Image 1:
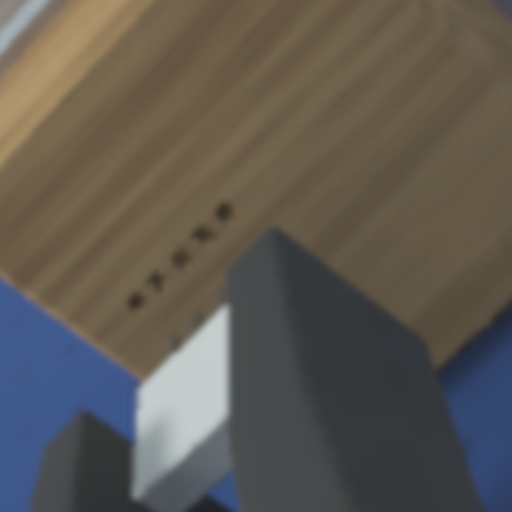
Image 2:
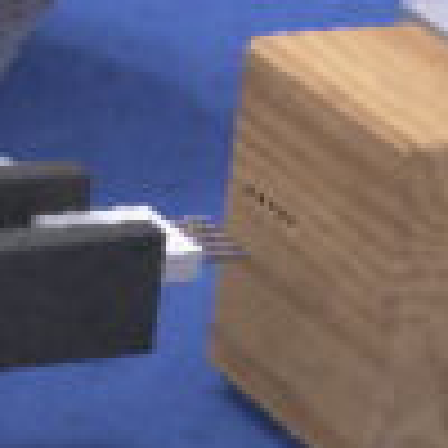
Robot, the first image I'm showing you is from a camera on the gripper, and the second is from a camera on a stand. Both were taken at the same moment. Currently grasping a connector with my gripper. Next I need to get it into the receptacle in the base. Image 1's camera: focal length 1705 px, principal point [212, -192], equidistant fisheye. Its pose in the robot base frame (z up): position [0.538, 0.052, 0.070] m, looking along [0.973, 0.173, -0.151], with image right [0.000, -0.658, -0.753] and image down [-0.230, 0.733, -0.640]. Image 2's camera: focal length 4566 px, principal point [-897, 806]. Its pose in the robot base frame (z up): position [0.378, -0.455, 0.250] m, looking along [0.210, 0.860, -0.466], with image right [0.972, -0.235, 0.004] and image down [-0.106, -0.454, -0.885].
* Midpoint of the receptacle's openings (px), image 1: [181, 259]
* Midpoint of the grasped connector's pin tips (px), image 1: [220, 293]
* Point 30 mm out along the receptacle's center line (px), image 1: [175, 421]
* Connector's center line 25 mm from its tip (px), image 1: [223, 436]
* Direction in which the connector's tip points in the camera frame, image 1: [-0.01, -0.24, 0.97]
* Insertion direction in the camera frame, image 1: [0.00, -0.23, 0.97]
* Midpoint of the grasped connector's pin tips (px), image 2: [229, 237]
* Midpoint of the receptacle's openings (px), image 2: [270, 208]
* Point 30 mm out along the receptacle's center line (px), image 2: [79, 224]
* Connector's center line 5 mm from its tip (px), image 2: [198, 240]
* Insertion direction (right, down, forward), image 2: [0.97, -0.11, 0.21]
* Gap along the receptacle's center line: 7.4 mm
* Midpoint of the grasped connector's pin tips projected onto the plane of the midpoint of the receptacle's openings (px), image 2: [276, 233]
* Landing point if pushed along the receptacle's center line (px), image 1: [220, 257]
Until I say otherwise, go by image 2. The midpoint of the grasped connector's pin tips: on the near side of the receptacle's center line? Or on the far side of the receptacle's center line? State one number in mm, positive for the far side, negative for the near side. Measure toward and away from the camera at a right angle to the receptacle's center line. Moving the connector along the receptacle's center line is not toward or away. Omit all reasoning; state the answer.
-1.5
